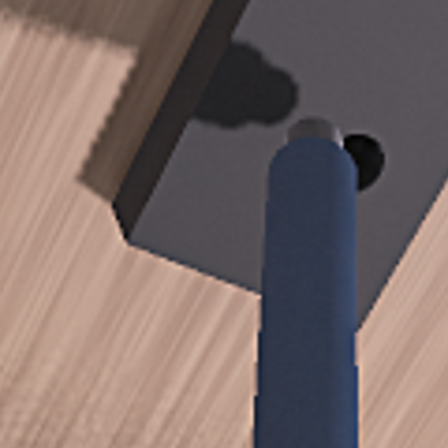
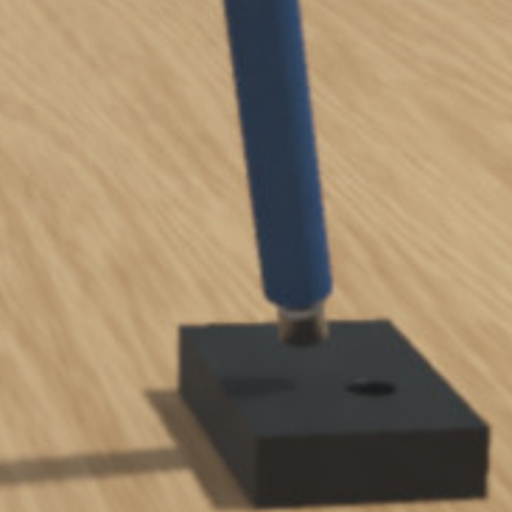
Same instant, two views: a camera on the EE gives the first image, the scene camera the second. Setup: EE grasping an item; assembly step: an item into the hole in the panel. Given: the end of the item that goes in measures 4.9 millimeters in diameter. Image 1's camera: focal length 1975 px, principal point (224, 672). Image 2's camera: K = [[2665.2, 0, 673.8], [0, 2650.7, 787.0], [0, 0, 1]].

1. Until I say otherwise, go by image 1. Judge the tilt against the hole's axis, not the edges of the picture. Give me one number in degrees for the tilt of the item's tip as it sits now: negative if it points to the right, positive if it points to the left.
-15°
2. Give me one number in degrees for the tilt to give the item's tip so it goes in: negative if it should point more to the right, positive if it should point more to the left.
+15°
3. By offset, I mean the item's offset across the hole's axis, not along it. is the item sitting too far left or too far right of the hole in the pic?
too far left
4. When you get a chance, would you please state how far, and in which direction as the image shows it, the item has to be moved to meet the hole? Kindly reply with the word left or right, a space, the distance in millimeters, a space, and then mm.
right 5.1 mm
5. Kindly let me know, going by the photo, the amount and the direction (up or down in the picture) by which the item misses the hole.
Up, 4.7 mm
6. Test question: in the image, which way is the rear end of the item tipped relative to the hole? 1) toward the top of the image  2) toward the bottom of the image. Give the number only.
2
